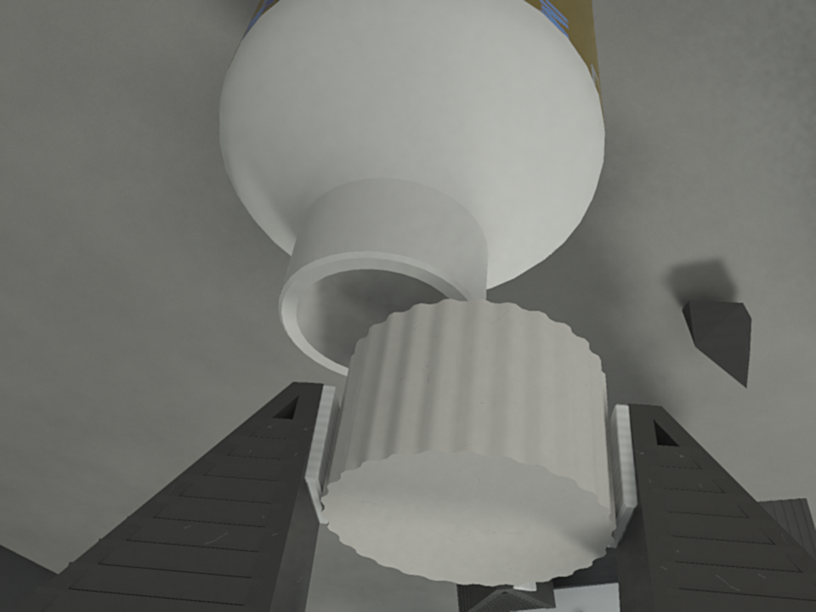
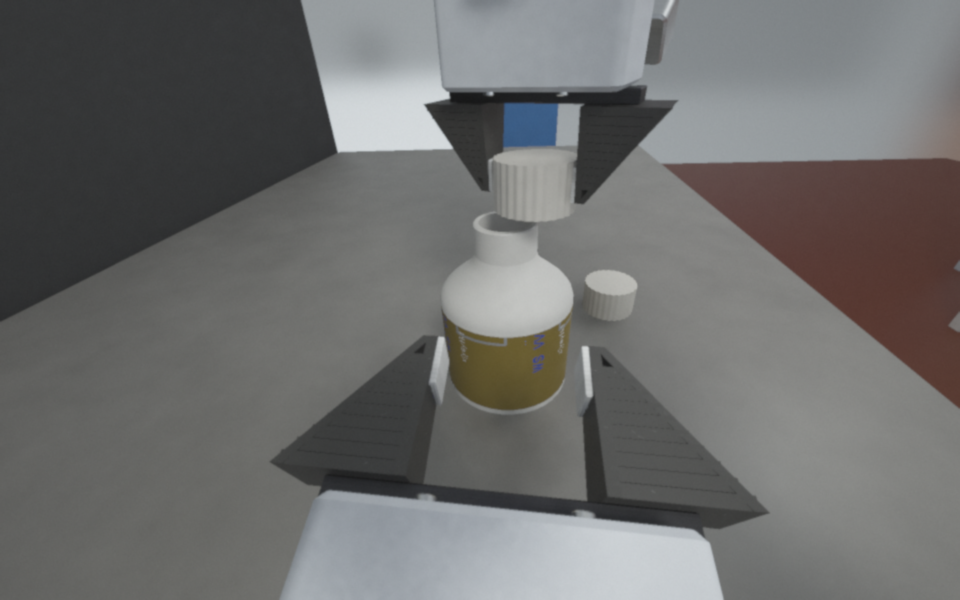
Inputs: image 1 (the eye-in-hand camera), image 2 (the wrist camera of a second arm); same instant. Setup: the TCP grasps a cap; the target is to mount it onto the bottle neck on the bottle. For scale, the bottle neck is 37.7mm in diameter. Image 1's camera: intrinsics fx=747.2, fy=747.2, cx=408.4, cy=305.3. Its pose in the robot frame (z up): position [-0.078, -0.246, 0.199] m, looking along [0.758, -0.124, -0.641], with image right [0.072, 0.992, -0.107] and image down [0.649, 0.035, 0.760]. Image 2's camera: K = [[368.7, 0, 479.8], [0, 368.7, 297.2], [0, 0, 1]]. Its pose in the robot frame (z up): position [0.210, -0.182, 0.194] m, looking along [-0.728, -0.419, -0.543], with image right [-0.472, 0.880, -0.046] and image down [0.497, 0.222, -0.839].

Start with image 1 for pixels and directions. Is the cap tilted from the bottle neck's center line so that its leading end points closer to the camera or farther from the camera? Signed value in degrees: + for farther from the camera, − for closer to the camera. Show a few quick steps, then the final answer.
If it were straight, the cap would be seen about 56° from end-on
It's seen about 54° from end-on
Its back end leans 56 - 54 = 2° closer to the camera, so its leading end points farther from the camera
Answer: +2
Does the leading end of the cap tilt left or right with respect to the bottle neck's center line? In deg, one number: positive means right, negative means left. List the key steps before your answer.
Leading end at (474,383)
20 mm back along its center line: (467,489)
If it were straight, that would be at (468,491)
The difference has a component of 1.2 px left
At about 6.54 px/mm, that's 1.2 / 6.54 = 0.2 mm
Its back end leans asin(0.2 / 20) = 1° that way, so its leading end points right
Answer: +1
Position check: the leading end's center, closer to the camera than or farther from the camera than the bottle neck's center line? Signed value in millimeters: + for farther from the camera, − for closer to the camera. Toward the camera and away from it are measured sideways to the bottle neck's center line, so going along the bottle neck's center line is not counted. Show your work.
Image 1: leading end at (474,383), bottle neck at (380,327)
Image 2: leading end at (534,207), bottle neck at (505,221)
Let g be the gap along the axis, d the offset away from image 1's camera, and s the offset to the right in image 1
s ≈ 17.7 mm
In image 1 it looks 6.9 mm out along the axis: 0.79 g + 0.61 d - 0.05 s = 6.9
In image 2 it looks 6.8 mm out along the axis: 0.93 g - 0.31 d - 0.19 s = 6.8
Solving: g = 10.6 mm, d = -1.0 mm
Answer: -1.0
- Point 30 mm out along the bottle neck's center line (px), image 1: (354,477)
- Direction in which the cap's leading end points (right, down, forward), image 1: [0.11, -0.74, 0.66]
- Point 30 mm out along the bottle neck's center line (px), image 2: (504,167)
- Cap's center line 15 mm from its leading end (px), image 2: (535,179)
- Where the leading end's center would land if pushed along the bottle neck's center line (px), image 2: (533,226)
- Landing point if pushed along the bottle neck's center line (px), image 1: (477,335)
